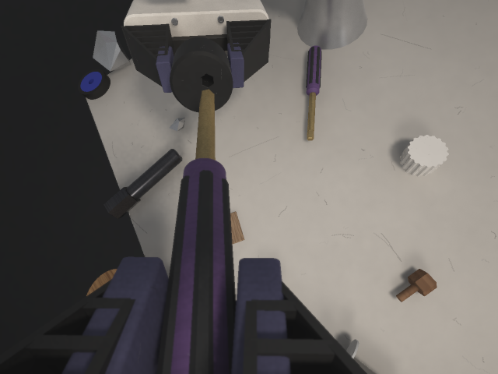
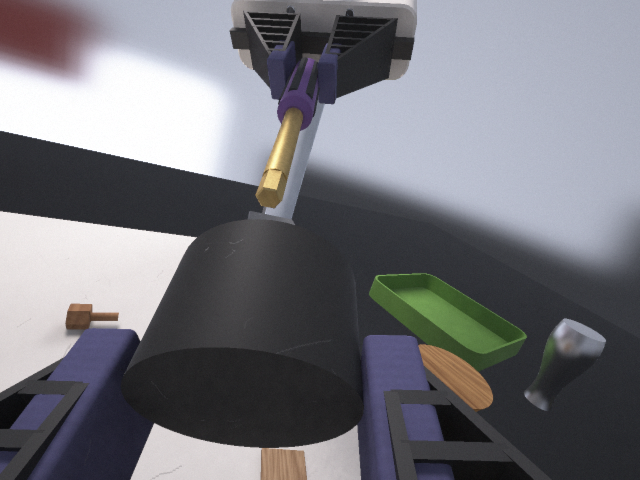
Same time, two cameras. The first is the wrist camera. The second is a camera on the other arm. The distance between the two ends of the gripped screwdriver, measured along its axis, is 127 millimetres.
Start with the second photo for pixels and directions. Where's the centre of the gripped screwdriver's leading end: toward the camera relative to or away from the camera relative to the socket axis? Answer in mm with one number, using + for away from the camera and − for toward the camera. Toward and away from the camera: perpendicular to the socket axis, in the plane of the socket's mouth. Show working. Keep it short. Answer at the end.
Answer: The second photo: tip at (268, 198), socket at (253, 272)
The first photo: tip at (207, 95), socket at (207, 80)
Let g be the gap along the axis, d the offset away from the second photo's camera, and s the offset to the right in the second photo
s ≈ -0.8 mm
In the second photo it looks 20.3 mm out along the axis: 0.75 g - 0.66 d = 20.3
In the first photo it looks 7.0 mm out along the axis: 0.38 g + 0.86 d + 0.35 s = 7.0
Solving: g = 24.9 mm, d = -2.5 mm
Final answer: -2.5
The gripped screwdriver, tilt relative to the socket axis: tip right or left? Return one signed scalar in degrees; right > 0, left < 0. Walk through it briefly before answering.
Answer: Tip at (268, 198)
50 mm back along its center line: (291, 125)
If it were straight, that would be at (287, 126)
The difference has a component of 3.4 px right
At about 2.62 px/mm, that's 3.4 / 2.62 = 1.3 mm
Its tail end leans asin(1.3 / 50) = 1° that way, so its tip points left
Final answer: -1
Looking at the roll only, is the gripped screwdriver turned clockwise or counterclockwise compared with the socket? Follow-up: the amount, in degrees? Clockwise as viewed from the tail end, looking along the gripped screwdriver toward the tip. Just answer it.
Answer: 20° clockwise
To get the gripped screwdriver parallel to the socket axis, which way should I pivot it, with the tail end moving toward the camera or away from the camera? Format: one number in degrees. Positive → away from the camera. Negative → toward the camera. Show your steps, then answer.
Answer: Tip at (268, 198)
50 mm back along its center line: (291, 125)
If it were straight, that would be at (287, 126)
The difference has a component of 1.8 px toward the camera
At about 2.49 px/mm, that's 1.8 / 2.49 = 0.7 mm
Its tail end leans asin(0.7 / 50) = 1° that way, so its tip points away from the camera
Final answer: 1
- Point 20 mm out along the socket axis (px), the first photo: (207, 96)
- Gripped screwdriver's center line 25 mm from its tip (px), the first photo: (206, 120)
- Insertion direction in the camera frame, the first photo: [-0.13, -0.71, 0.69]
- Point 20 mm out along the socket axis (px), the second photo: (267, 217)
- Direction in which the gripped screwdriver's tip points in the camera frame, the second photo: [-0.06, 0.66, -0.75]
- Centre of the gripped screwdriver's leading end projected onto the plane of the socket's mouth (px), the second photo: (251, 264)
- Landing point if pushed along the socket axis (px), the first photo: (206, 76)
